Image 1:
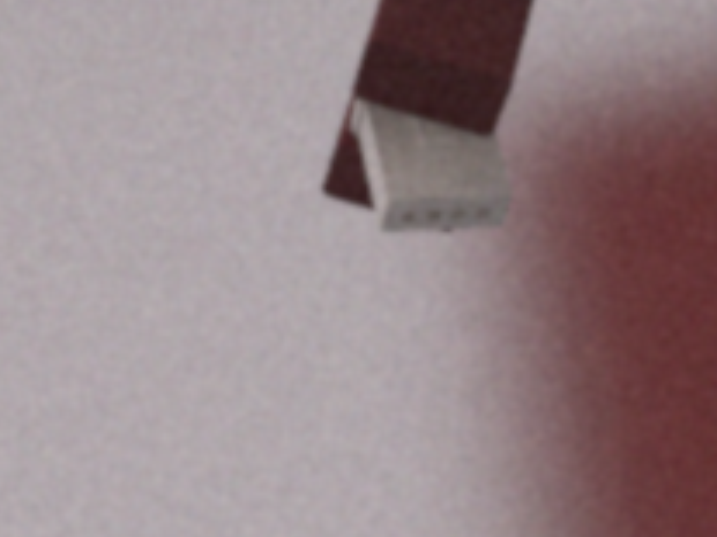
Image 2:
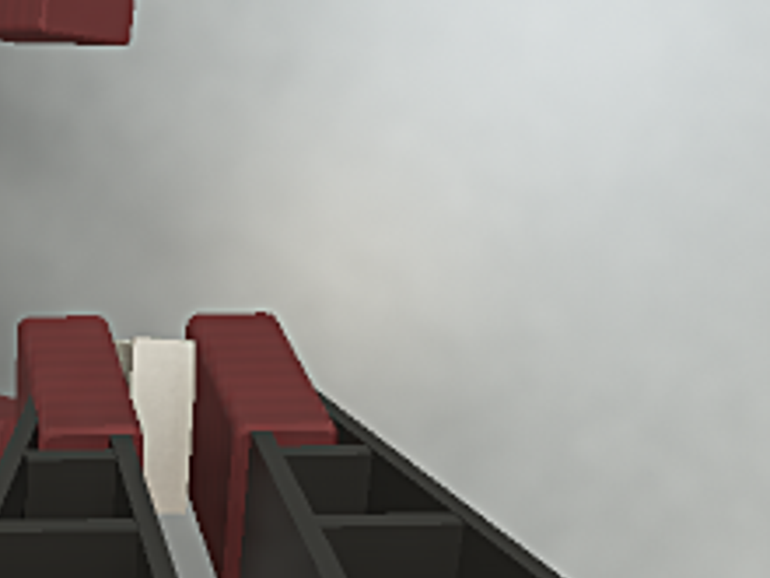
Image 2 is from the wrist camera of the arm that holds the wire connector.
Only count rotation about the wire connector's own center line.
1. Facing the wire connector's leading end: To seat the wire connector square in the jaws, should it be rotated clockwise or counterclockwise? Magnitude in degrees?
Clockwise, 4.4 deg
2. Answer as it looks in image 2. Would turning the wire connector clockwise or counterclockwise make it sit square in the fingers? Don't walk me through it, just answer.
Counterclockwise
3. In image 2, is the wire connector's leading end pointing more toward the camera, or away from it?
Away
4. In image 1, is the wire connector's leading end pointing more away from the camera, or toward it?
Toward
